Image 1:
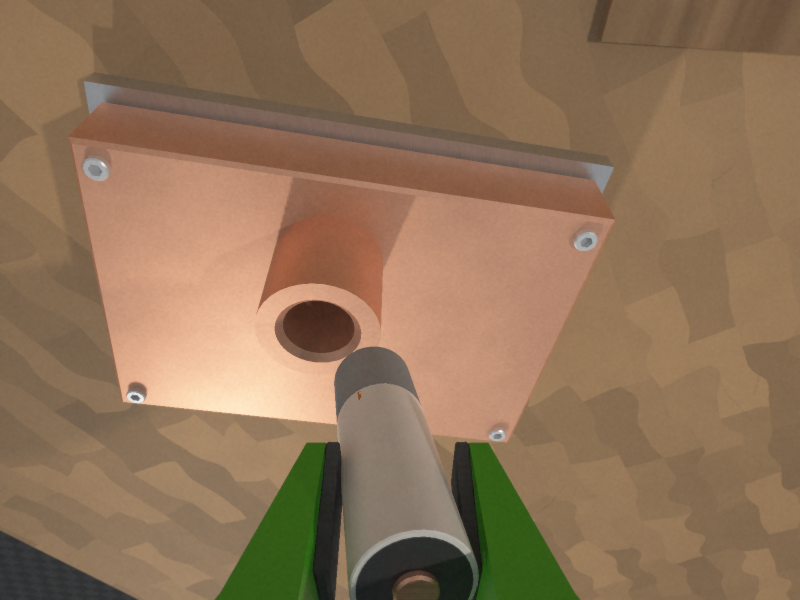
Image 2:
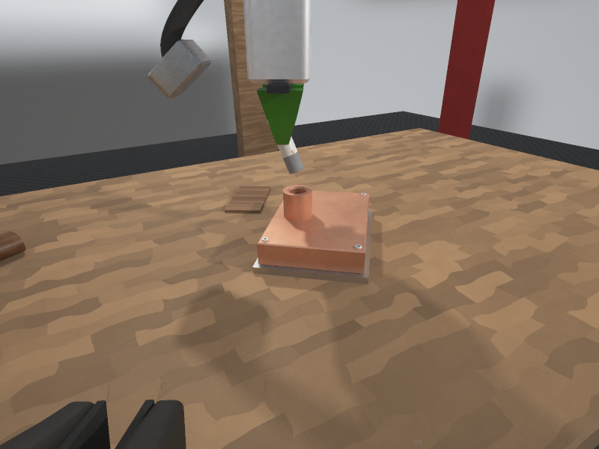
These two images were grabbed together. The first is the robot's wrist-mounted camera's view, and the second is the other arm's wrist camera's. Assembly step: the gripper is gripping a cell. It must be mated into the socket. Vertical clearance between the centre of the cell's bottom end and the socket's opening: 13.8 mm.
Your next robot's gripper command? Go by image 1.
Swing the cell's back end 5° left and 22° to the far side, pivoting on its tip. Move the cell 11.5 mm left and 2.1 mm to the far side. Then slide it straight in.
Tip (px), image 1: (372, 380)
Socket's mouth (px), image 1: (318, 332)
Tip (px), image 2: (296, 170)
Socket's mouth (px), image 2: (297, 190)
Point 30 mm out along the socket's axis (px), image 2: (296, 156)
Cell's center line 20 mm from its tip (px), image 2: (288, 149)
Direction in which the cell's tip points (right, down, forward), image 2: [0.38, 0.88, 0.28]
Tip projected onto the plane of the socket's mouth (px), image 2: (297, 185)
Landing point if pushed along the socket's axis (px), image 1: (374, 330)
